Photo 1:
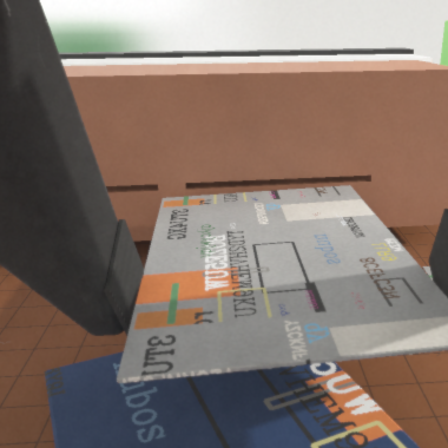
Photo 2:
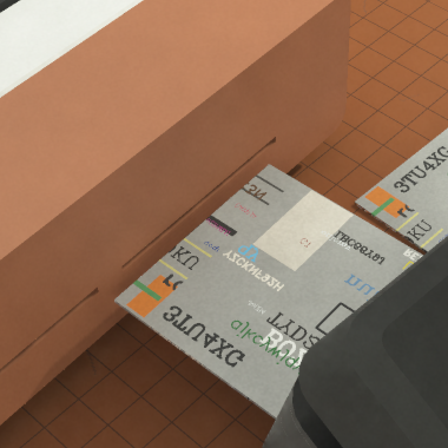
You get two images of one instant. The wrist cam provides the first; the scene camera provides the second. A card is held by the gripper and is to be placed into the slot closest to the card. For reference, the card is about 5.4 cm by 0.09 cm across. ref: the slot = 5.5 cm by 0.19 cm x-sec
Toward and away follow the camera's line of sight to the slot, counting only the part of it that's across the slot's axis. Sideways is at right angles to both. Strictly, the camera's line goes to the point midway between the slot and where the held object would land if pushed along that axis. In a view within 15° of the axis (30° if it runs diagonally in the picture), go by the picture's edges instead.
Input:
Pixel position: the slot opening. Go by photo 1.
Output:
[280, 182]
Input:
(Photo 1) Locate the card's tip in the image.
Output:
[257, 192]
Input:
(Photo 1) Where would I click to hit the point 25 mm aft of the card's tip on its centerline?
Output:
[266, 221]
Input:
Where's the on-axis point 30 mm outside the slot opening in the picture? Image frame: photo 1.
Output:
[296, 215]
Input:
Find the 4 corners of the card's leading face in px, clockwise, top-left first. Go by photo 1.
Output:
[167, 197], [345, 185], [345, 188], [167, 200]
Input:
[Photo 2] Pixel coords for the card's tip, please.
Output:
[195, 229]
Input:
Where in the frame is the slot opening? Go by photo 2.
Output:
[203, 200]
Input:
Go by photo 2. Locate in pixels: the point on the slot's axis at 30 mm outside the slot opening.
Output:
[300, 261]
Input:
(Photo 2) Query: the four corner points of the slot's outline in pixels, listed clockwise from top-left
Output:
[123, 265], [274, 137], [274, 142], [124, 270]
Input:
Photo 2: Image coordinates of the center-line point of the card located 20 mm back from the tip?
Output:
[258, 270]
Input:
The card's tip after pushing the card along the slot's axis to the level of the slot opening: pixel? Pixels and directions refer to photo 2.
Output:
[184, 222]
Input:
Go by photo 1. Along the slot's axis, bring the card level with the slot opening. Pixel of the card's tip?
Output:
[256, 189]
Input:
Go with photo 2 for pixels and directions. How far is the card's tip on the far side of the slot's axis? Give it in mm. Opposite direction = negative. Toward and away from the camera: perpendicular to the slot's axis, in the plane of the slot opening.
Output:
-2.1
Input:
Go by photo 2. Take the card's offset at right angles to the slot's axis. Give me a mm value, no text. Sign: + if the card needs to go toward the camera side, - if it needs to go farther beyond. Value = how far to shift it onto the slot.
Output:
-2.1
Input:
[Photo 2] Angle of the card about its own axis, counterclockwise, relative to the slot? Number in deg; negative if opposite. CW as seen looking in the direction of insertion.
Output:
1
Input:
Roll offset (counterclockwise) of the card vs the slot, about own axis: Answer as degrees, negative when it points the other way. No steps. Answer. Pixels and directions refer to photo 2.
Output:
1
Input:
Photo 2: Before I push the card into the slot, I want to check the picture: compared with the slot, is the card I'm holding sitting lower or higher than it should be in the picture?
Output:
lower
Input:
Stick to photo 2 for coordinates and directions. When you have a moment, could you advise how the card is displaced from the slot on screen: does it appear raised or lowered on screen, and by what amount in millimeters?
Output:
Lowered, 6.9 mm
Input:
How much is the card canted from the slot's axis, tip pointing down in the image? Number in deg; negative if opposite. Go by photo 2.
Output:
0
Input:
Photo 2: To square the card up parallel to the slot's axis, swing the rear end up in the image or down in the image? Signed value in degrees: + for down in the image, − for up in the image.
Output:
0
